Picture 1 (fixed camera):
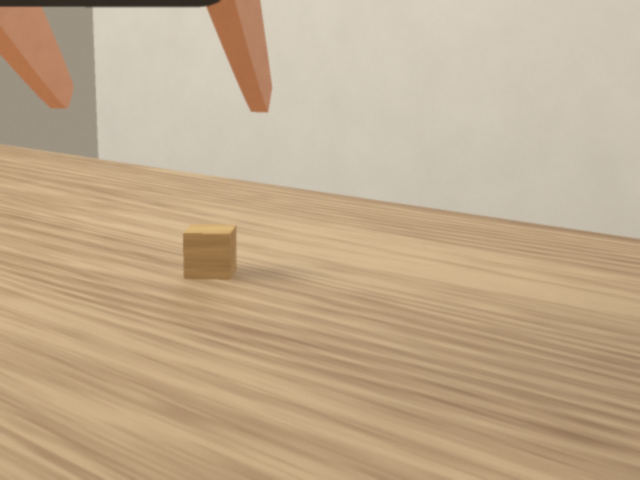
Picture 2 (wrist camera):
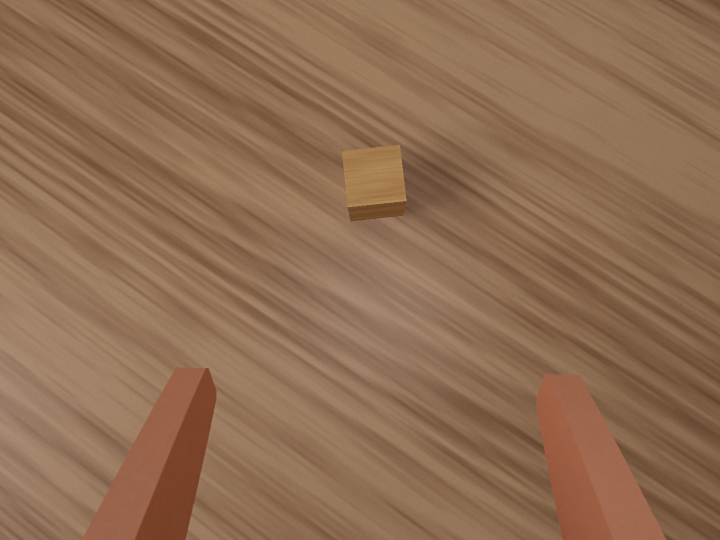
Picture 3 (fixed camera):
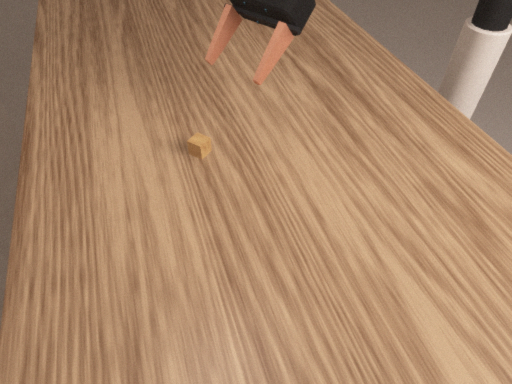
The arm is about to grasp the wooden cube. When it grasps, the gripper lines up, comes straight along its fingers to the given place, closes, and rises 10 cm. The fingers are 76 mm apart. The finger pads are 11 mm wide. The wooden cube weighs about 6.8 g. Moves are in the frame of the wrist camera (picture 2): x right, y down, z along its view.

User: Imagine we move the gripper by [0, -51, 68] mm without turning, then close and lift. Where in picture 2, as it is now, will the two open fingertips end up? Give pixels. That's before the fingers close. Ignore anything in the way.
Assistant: [267, 200] and [474, 201]

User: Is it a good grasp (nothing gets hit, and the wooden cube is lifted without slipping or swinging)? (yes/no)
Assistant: no

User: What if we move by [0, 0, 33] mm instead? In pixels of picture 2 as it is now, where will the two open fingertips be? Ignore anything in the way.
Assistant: [245, 355] and [500, 359]

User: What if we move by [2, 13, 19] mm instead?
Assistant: [242, 410] and [524, 416]
